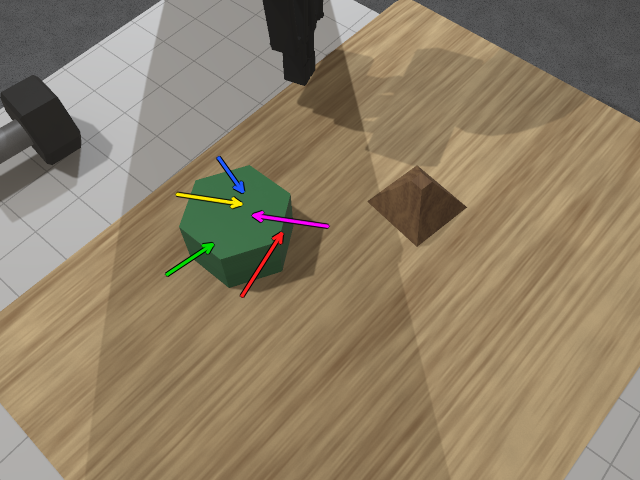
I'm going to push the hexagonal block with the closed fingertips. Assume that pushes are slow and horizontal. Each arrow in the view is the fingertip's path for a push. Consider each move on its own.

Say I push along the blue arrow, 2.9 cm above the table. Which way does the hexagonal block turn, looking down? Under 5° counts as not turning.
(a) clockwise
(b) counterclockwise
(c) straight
a

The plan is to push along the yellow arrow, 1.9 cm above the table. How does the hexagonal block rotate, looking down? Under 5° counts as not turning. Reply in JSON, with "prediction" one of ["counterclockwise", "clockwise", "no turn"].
{"prediction": "clockwise"}
